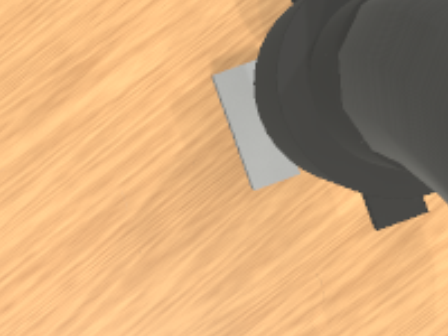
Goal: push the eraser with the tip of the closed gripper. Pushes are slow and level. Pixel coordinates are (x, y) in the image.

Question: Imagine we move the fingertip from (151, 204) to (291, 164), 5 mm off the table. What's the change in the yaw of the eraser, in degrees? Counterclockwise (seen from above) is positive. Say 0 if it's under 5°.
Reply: 44
